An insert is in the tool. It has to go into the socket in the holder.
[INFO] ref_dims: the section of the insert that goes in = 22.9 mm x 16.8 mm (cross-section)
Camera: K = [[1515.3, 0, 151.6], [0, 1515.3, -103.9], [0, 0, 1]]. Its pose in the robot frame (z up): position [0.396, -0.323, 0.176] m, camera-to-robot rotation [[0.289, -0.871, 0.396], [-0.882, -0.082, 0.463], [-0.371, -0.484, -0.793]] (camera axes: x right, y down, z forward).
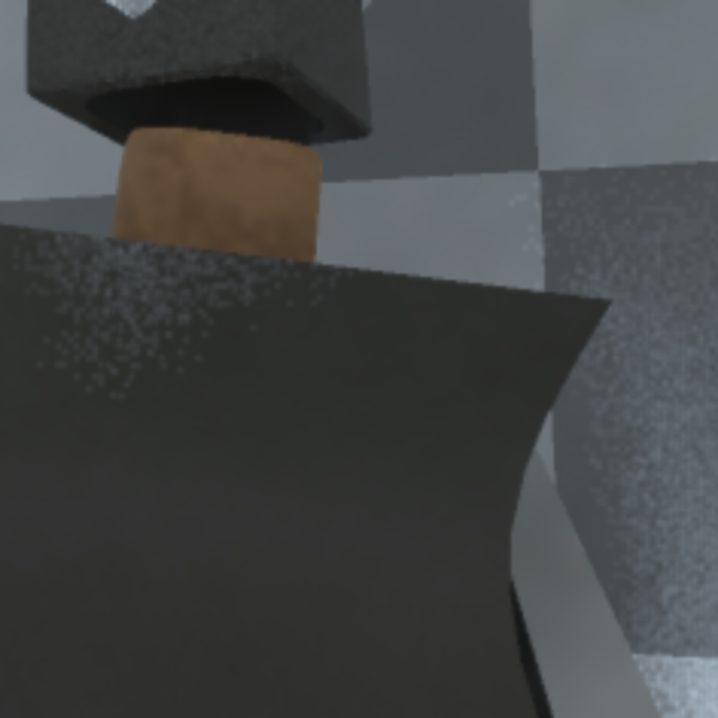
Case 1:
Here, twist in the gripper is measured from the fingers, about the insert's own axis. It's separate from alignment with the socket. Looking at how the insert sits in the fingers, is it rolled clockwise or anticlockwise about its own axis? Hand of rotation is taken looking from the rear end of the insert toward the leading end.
clockwise
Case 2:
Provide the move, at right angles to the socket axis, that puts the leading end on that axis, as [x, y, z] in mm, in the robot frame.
[-0.1, 1.9, -3.3]
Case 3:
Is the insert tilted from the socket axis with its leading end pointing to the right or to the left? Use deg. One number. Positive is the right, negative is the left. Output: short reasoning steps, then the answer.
Leading end at (216, 158)
30 mm back along its center line: (181, 521)
If it were straight, that would be at (231, 523)
The difference has a component of 50.5 px to the left
At about 12.28 px/mm, that's 50.5 / 12.28 = 4.1 mm
Its rear end leans asin(4.1 / 30) = 8° that way, so its leading end points to the right
Answer: 8
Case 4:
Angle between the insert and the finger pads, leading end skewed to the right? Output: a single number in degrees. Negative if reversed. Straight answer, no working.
8
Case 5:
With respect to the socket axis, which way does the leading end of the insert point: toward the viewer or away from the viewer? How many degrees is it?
toward, 3°
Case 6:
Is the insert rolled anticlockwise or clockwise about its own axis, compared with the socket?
clockwise
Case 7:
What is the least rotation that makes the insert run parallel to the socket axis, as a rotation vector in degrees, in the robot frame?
[-1, 0, 8]
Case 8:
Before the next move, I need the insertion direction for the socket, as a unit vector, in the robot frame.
[0.95, 0.28, 0.13]
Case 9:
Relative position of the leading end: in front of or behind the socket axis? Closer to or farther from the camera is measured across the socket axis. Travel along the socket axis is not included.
in front
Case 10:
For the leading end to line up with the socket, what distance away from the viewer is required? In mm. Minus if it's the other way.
3.7
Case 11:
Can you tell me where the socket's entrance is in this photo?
(208, 117)
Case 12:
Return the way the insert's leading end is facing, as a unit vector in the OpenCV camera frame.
[0.11, -0.93, 0.35]
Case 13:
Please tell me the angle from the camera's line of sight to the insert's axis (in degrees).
79°
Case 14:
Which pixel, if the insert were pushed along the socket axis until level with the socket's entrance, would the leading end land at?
(214, 105)
